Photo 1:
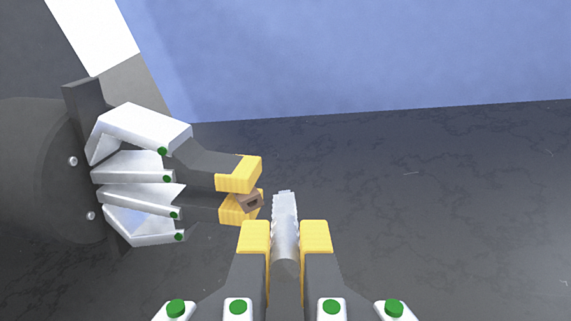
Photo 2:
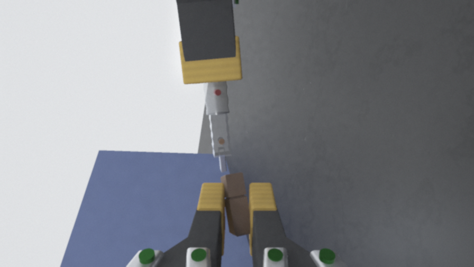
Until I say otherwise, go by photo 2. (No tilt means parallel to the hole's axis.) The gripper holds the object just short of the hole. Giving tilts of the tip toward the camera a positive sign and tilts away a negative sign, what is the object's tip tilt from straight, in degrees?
-22°

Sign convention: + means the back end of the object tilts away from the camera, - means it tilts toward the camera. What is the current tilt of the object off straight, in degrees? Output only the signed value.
-22

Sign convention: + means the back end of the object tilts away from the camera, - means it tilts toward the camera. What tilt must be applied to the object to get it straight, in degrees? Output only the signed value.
+22

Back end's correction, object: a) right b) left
b

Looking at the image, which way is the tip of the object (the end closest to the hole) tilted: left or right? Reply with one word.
left

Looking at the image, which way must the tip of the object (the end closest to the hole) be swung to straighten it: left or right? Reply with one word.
right

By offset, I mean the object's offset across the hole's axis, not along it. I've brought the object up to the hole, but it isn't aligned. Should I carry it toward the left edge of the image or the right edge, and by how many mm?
The right edge, 3 mm

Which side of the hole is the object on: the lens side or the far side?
the far side
